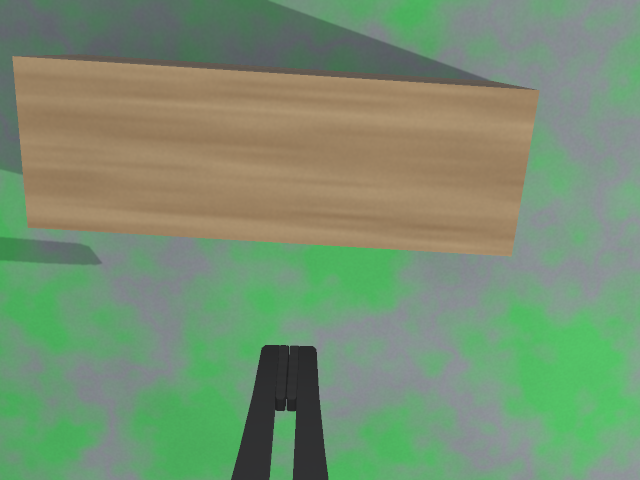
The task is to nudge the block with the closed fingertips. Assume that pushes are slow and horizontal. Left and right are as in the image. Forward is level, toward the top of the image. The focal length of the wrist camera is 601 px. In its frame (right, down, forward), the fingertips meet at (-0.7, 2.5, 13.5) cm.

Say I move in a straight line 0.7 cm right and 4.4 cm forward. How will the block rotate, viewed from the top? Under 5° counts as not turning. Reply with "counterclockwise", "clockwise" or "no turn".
counterclockwise

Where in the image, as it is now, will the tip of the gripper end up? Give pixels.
(321, 157)

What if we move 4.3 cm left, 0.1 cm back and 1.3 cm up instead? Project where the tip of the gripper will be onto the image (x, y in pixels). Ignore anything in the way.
(75, 385)

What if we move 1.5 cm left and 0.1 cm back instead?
(222, 356)

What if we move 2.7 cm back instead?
(291, 452)
